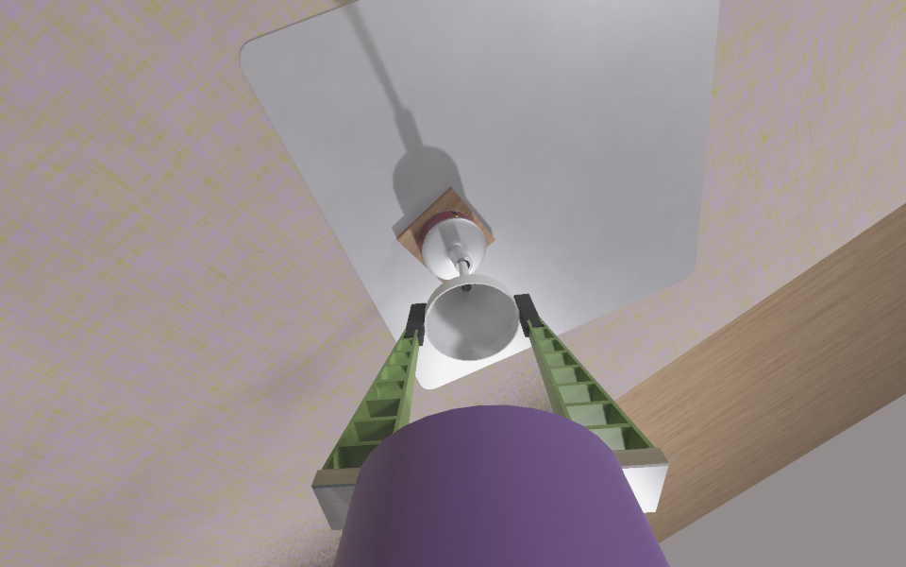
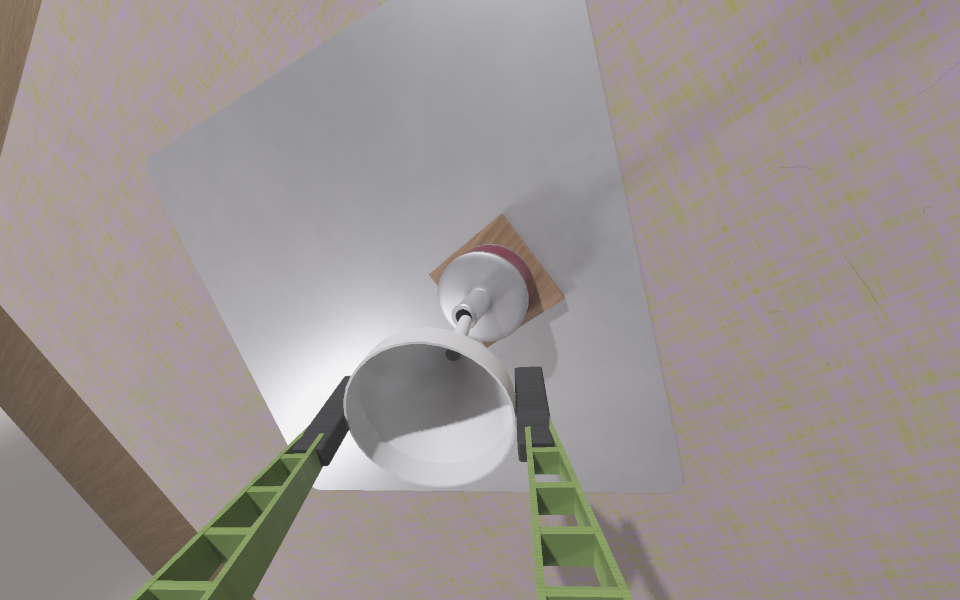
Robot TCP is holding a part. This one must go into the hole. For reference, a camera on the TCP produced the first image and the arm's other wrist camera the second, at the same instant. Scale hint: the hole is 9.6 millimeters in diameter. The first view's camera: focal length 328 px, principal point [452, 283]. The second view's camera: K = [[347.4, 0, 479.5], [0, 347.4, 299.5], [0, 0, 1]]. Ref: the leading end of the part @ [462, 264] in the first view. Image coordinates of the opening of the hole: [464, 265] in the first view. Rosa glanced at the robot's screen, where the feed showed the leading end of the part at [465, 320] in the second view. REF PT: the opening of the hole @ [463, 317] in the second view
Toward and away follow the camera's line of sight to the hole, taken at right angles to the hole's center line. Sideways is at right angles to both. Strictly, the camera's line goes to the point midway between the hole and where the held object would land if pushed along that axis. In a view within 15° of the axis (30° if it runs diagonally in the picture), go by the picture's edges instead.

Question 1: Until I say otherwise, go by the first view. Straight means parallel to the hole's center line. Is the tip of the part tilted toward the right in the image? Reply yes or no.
yes

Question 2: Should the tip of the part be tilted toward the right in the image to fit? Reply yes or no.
no

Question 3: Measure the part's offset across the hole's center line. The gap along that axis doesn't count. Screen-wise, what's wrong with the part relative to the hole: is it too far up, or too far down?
It's too far up on the screen.
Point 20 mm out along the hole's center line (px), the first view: [471, 276]
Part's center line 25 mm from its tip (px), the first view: [465, 279]
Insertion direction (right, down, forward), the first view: [-0.24, -0.47, 0.85]
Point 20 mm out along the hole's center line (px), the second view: [449, 332]
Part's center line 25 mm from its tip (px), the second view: [457, 341]
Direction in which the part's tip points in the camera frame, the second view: [0.11, -0.34, 0.93]
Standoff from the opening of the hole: 0.001 m
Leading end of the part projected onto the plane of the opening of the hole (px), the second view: [466, 319]
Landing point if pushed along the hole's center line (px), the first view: [462, 264]
